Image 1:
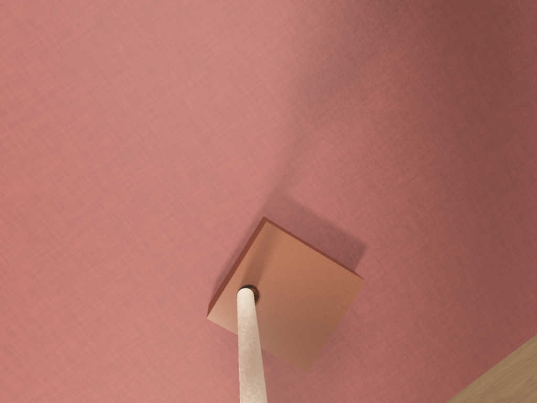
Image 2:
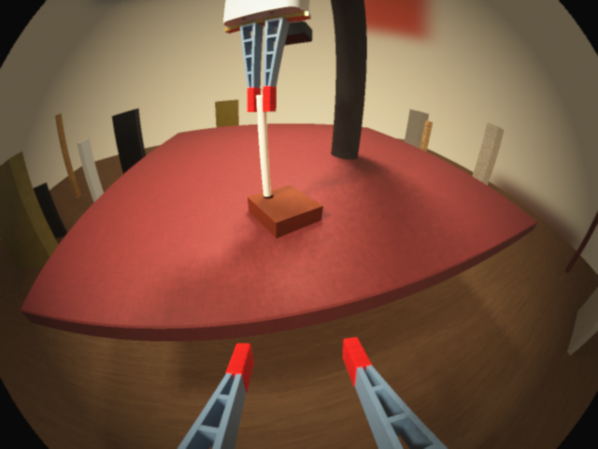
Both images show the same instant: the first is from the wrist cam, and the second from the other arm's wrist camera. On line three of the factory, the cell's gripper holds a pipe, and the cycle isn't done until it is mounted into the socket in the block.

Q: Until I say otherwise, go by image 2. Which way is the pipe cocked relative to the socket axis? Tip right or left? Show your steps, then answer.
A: Tip at [267, 194]
50 mm back along its center line: [264, 160]
If it were straight, that would be at [266, 159]
The difference has a component of 1.9 px left
At about 0.79 px/mm, that's 1.9 / 0.79 = 2.4 mm
Its tail end leans asin(2.4 / 50) = 3° that way, so its tip points right
So: Right

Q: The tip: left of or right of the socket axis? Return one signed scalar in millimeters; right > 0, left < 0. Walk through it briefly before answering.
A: Tip at [267, 194], socket at [268, 196]
Gap along the axis ≈ 1.8 mm
Pushed straight in, it lands at [267, 195]
Its miss has a component of 1.1 px left
Scale that way ≈ 0.73 px/mm
Offset = 1.1 / 0.73 = 1.5 mm
So: -1.5

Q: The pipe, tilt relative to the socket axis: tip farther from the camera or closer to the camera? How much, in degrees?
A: Farther, 5°

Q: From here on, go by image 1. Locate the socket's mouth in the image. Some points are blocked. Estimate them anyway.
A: [248, 296]

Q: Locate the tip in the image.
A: [245, 296]

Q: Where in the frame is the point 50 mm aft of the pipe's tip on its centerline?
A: [249, 342]

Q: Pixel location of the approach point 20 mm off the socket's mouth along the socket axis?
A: [250, 308]

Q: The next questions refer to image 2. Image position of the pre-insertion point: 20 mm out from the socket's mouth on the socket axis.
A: [268, 182]

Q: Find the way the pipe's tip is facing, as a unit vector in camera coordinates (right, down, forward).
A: [-0.02, 0.77, 0.64]

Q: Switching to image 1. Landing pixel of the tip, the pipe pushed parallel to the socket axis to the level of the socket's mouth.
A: [245, 295]
